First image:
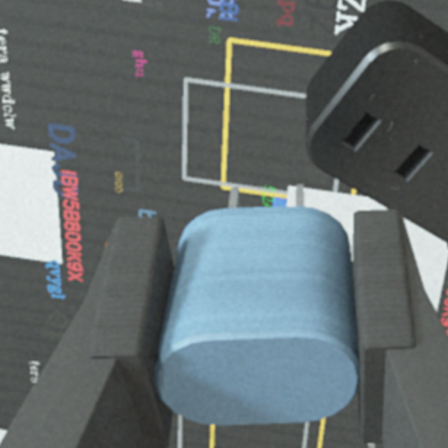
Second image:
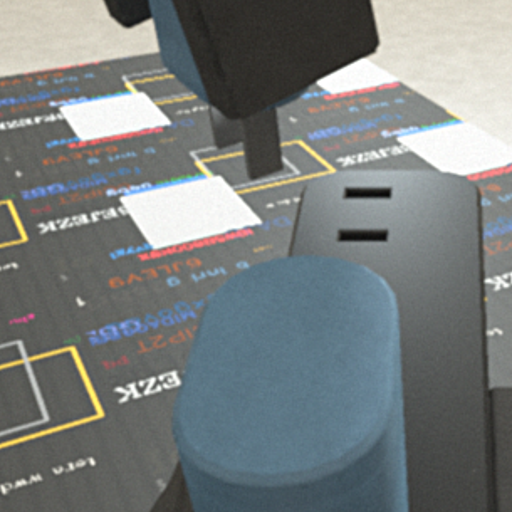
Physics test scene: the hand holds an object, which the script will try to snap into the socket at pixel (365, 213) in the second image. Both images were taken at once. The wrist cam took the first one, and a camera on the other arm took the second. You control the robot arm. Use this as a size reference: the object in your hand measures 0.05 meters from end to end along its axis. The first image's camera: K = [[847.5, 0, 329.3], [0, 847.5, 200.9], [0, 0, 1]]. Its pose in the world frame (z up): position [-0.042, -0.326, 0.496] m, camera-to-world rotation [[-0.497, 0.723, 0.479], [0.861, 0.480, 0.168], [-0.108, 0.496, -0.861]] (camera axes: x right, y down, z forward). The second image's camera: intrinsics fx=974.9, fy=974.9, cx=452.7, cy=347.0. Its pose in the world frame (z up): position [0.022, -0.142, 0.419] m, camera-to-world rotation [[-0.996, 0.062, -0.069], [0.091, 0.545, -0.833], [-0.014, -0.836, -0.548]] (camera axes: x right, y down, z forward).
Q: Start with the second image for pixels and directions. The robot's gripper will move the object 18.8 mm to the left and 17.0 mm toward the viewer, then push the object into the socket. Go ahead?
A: Not yet. That move goes the wrong way. Roll the object 36.4° clockwise, as seen from its rear end. Move the object 18.8 mm to the right and 17.0 mm toward the viewer. Then guide it straight in.
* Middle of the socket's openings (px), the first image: (387, 147)
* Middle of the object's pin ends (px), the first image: (268, 198)
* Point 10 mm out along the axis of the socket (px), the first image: (391, 175)
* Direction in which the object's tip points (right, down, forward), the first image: [-0.03, -0.55, 0.83]
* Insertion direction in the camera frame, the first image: [-0.02, -0.56, 0.83]
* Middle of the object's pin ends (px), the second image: (248, 159)
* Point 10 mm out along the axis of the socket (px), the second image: (361, 162)
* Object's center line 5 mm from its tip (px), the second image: (245, 134)
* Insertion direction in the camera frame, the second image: [0.00, 0.74, 0.67]
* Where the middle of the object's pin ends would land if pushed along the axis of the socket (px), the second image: (250, 171)
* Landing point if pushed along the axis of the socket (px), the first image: (268, 191)

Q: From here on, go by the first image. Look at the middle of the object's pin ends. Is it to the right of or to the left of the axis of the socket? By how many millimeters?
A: Left, 23.7 mm

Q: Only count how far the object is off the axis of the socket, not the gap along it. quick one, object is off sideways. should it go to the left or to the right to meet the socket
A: to the right
